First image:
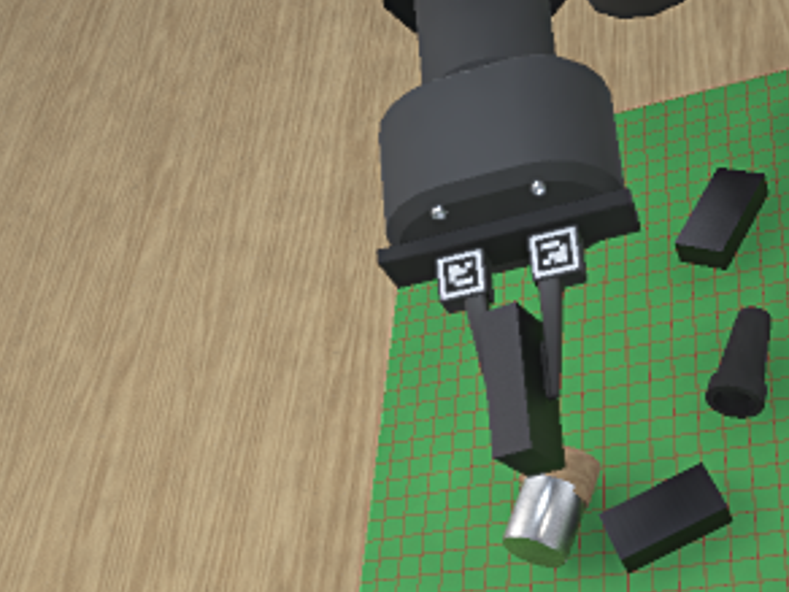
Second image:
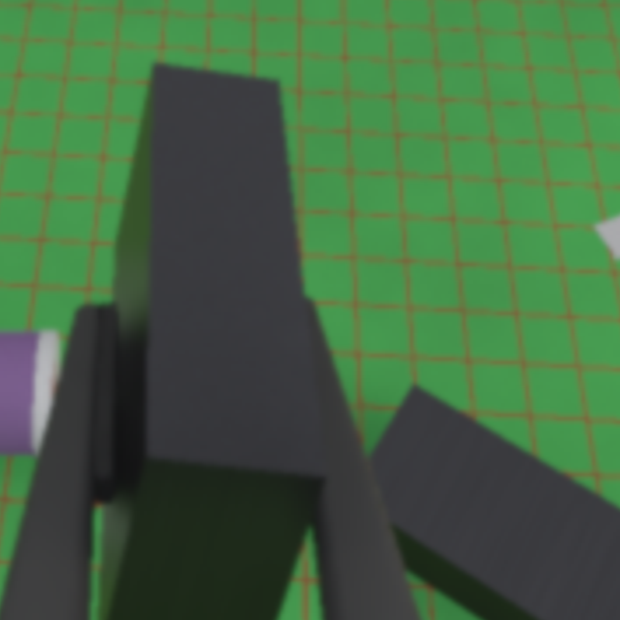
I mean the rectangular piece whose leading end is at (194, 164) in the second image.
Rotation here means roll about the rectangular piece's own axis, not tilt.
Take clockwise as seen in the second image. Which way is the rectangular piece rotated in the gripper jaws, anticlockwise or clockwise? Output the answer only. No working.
clockwise

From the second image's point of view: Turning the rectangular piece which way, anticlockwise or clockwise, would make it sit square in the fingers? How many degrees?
12° anticlockwise

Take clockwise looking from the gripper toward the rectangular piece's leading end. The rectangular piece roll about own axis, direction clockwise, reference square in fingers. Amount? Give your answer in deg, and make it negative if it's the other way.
12

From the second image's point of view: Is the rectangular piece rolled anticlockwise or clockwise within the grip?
clockwise
